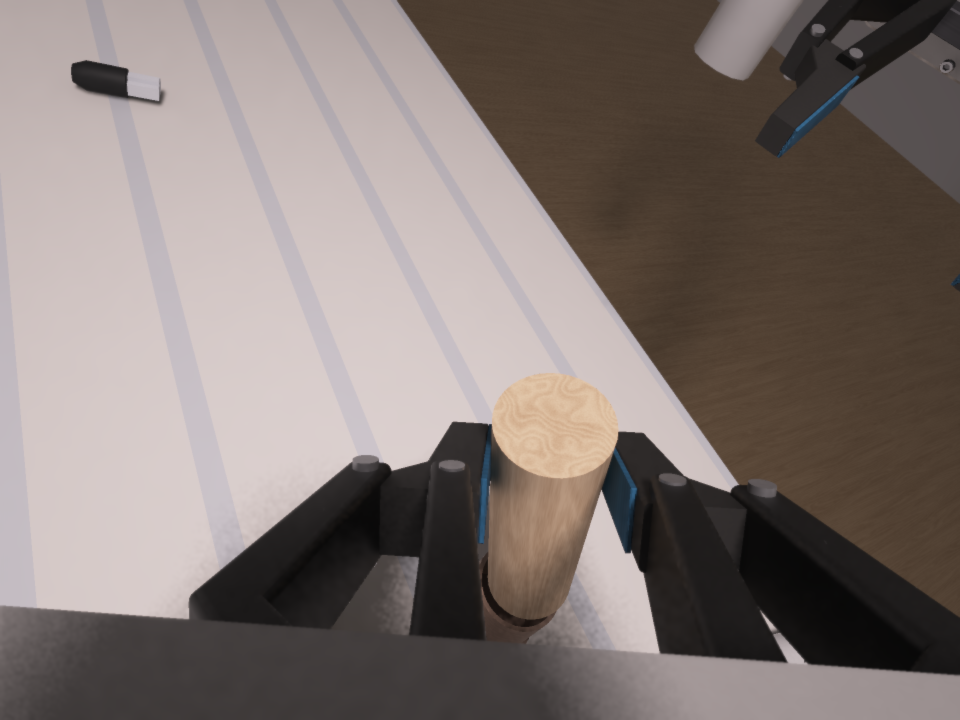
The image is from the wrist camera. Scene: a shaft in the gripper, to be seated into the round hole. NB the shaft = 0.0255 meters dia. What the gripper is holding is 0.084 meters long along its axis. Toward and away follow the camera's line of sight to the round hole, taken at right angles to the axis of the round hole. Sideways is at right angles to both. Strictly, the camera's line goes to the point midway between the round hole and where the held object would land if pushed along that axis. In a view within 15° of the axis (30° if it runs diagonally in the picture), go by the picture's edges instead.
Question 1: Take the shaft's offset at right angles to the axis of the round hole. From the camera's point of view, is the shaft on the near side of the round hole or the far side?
The near side.
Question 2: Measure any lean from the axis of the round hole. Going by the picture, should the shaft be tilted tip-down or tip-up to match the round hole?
tip-up
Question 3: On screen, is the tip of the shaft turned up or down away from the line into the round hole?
down
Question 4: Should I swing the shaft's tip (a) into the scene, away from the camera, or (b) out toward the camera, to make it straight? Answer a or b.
b
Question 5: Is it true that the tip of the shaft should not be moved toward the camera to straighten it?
No
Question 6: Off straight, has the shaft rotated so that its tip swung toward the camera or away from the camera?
Away from the camera
